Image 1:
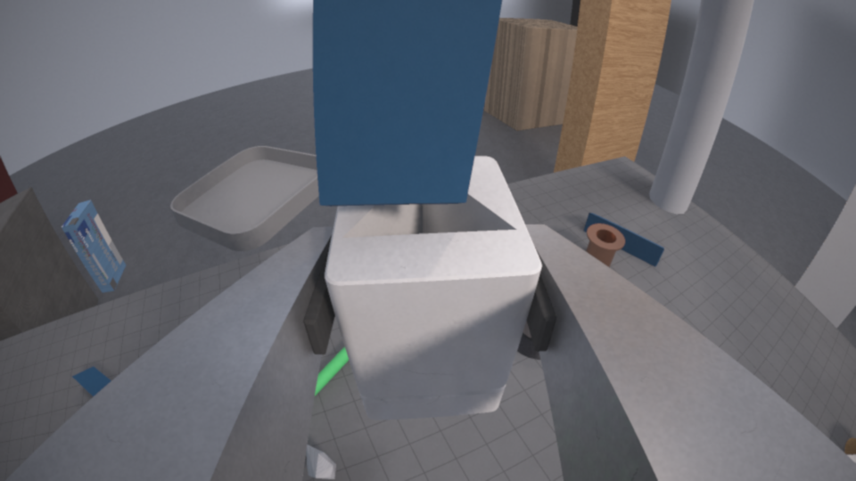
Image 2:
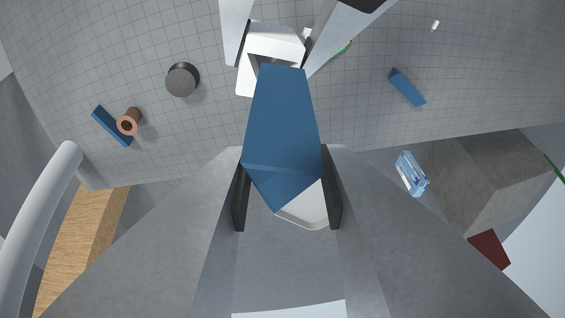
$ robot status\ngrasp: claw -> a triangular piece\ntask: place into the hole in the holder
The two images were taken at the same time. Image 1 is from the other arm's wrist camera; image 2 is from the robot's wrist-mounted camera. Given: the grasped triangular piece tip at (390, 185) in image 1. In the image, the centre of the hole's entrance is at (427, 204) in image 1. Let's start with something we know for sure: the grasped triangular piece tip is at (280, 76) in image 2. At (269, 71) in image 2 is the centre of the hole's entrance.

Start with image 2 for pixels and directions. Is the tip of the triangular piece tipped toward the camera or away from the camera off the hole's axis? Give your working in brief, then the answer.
Tip at (280, 76)
50 mm back along its center line: (280, 123)
If it were straight, that would be at (292, 126)
The difference has a component of 4.7 px toward the camera
At about 2.09 px/mm, that's 4.7 / 2.09 = 2.2 mm
Its back end leans asin(2.2 / 50) = 3° that way, so its tip points away from the camera
Final answer: away

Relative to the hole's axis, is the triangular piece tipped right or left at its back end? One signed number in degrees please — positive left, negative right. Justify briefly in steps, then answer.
Tip at (280, 76)
50 mm back along its center line: (280, 123)
If it were straight, that would be at (292, 126)
The difference has a component of 11.4 px left
At about 2.55 px/mm, that's 11.4 / 2.55 = 4.5 mm
Its back end leans asin(4.5 / 50) = 5° that way, so its tip points right
Final answer: 5

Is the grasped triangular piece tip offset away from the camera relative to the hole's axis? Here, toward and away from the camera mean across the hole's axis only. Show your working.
Image 2: tip at (280, 76), hole at (269, 71)
Image 1: tip at (390, 185), hole at (427, 204)
Let g be the gap along the axis, d the offset away from image 2's camera, and s the offset to the right in image 2
s ≈ 5.9 mm
In image 2 it looks 3.9 mm out along the axis: 0.38 g + 0.93 d - 0.05 s = 3.9
In image 1 it looks 3.4 mm out along the axis: 0.83 g + 0.5 d - 0.26 s = 3.4
Solving: g = 4.3 mm, d = 2.8 mm
Final answer: yes

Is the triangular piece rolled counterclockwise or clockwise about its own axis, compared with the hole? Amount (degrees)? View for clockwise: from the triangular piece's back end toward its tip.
counterclockwise, 5°
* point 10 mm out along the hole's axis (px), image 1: (427, 155)
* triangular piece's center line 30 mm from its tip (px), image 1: (402, 11)
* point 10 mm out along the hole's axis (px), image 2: (270, 77)
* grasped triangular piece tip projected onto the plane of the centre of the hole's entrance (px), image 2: (280, 73)
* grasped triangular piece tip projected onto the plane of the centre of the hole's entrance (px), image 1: (391, 205)
